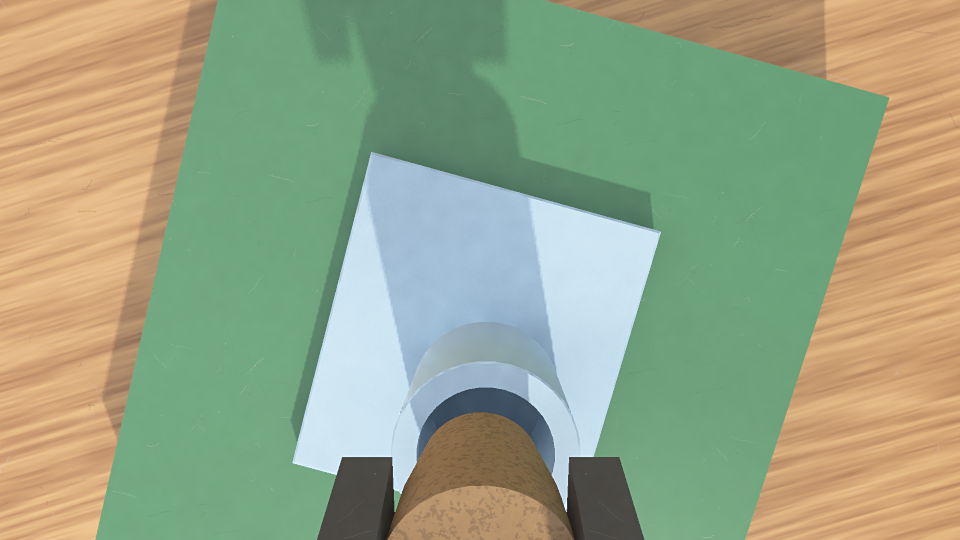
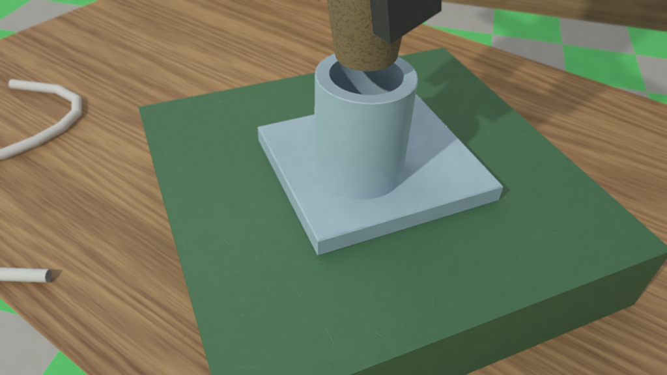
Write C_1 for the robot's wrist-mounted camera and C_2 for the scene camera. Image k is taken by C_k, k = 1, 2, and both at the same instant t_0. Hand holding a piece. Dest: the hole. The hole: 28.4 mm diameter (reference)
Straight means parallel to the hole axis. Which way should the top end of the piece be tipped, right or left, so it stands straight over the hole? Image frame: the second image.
It should be tipped right.
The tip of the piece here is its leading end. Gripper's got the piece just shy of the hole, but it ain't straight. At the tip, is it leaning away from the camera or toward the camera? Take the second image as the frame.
Away
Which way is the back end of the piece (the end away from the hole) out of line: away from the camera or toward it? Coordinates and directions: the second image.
Toward it
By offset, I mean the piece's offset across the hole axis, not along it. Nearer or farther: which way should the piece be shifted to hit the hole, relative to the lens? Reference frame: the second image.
Nearer
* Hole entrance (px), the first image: (485, 455)
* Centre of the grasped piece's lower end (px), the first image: (480, 469)
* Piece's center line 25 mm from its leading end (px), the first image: (480, 532)
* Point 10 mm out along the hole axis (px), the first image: (485, 472)
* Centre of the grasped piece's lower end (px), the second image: (366, 53)
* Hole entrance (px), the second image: (366, 74)
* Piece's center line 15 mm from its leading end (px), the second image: (367, 15)
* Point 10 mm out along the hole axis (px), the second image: (368, 50)
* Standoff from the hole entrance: 8 mm
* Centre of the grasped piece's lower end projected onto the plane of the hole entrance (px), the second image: (364, 73)
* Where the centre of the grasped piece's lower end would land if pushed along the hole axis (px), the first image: (480, 455)
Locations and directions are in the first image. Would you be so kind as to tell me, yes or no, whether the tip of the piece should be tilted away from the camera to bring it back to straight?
Yes
